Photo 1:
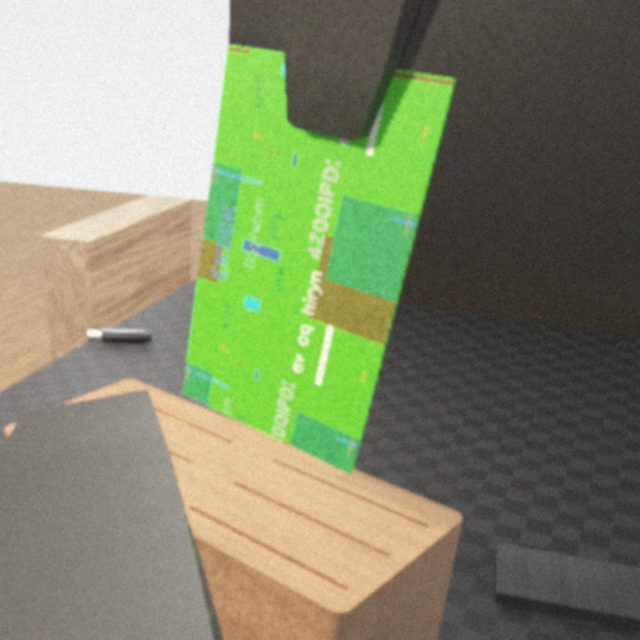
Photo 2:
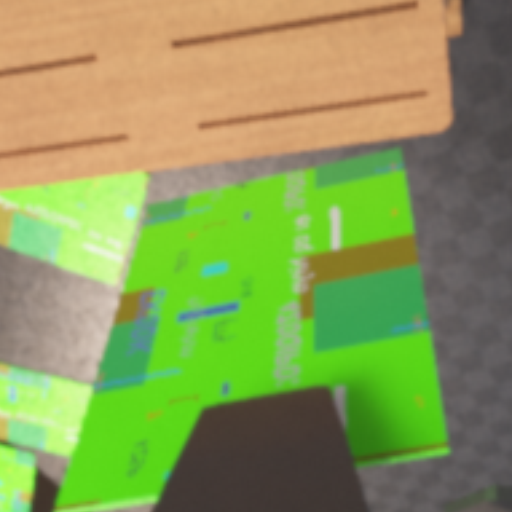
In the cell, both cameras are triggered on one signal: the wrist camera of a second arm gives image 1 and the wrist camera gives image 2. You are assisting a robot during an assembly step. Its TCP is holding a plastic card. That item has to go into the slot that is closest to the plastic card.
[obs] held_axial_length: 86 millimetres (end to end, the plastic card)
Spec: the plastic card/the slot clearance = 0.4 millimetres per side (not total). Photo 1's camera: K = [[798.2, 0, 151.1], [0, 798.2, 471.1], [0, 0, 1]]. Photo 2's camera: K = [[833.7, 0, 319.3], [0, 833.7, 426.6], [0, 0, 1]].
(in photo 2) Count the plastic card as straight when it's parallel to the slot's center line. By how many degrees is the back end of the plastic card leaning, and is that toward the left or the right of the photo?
3.2°, toward the right.
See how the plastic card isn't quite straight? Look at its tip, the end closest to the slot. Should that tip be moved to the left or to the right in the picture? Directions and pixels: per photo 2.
Right
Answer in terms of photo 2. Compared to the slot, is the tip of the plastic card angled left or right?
Left.
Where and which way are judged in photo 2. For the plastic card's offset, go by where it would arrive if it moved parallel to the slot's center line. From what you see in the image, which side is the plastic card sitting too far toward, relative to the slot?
The left
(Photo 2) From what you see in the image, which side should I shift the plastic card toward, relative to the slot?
The right
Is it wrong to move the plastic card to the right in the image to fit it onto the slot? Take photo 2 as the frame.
No
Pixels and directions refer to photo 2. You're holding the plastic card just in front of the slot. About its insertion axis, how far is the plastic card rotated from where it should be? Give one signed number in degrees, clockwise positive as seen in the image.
-2.6°
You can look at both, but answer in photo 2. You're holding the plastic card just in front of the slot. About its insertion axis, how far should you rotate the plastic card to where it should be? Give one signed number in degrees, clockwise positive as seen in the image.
+2.6°
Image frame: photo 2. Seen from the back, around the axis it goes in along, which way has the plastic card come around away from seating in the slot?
Counterclockwise
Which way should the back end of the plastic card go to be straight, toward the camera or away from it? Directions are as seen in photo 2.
Away from the camera, by 5.8°.
